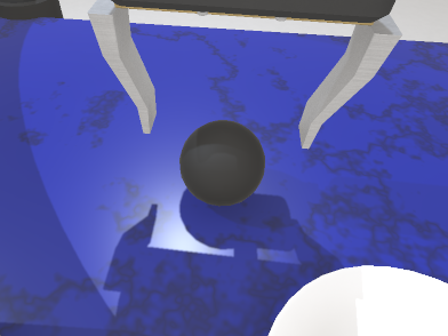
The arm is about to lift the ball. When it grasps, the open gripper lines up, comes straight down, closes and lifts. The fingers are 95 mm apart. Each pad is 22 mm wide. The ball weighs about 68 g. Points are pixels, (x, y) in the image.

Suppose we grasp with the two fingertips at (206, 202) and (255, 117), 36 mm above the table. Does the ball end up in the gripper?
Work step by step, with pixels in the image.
Way in: clear.
The fingers overlap it by 24 mm from their tips.
Width at the pads: 58 mm
Once gripped, the pads press on it about 10° from head-on.
Weight: about 68 g
Center of mass: (221, 163), 6 mm horizontally from the middle of where it's gripped
The pads can hold that.
Answer: Yes
